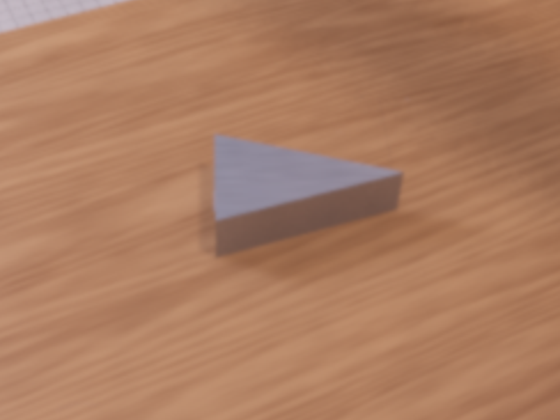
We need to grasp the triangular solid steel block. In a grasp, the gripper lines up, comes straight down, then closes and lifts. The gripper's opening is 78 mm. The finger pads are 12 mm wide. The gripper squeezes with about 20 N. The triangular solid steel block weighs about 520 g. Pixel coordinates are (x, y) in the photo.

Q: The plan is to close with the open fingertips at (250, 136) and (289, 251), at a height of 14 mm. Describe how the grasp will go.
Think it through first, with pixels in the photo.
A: Way in: clear.
The fingers overlap it by 12 mm from their tips.
Width at the pads: 44 mm
Once gripped, the pads press on it about 20° from head-on.
Weight: about 520 g
Center of mass: (277, 193), 4 mm horizontally from the middle of where it's gripped
The pads can hold that.
Answer: It's held firmly, and lifts cleanly.
